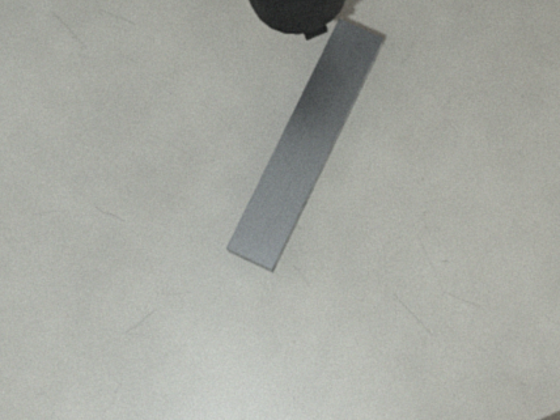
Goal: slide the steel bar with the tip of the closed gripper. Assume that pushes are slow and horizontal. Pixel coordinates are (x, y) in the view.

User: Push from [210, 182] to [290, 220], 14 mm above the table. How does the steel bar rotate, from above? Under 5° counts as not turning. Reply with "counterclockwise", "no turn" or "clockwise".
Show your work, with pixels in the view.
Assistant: In the view, it goes mostly right.
The center of mass is at [306, 144].
The push's line passes below the center of mass.
Pushing right, below the center of mass, turns it counterclockwise.
Answer: counterclockwise
